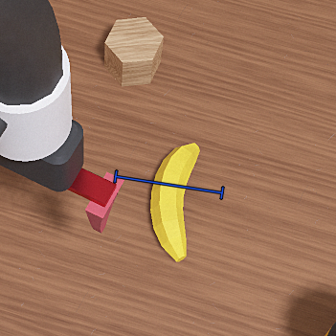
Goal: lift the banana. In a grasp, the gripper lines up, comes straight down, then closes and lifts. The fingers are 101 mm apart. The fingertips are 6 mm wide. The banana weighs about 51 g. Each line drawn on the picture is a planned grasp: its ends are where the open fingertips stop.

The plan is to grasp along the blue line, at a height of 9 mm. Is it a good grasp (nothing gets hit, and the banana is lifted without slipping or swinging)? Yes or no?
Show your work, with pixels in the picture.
Open fingertips: (115, 176) and (222, 192)
Way in: clear.
The fingers overlap it by 17 mm from their tips.
Width at the pads: 29 mm
Once gripped, the pads press on it head-on.
Weight: about 51 g
Center of mass: (172, 195), 13 mm horizontally from the middle of where it's gripped
The pads can hold that.
Answer: Yes
